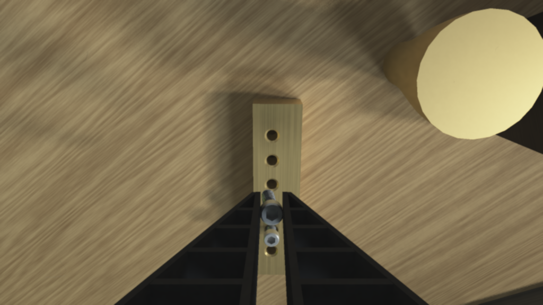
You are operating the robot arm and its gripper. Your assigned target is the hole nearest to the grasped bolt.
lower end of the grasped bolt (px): [267, 195]

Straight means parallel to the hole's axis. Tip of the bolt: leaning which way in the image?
Left

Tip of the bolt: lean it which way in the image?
Right

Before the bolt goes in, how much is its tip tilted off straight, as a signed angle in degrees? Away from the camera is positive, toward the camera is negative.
+8°

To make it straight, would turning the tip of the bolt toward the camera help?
Yes

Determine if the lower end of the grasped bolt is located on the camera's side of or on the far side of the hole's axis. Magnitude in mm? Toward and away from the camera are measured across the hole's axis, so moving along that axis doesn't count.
far side, 3.0 mm

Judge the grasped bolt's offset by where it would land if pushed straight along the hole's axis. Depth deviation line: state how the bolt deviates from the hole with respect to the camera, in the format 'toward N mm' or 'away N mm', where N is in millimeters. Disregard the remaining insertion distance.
away 3.0 mm
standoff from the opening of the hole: 41.2 mm

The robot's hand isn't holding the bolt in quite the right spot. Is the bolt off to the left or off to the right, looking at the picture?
It's off to the left.
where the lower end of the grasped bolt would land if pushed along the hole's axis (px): [268, 165]
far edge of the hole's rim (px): [271, 166]
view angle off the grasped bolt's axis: 17°
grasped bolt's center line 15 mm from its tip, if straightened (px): [267, 209]
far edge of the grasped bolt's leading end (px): [267, 201]
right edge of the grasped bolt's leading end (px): [273, 195]
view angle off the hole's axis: 19°
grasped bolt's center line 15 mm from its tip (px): [269, 204]
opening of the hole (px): [271, 160]
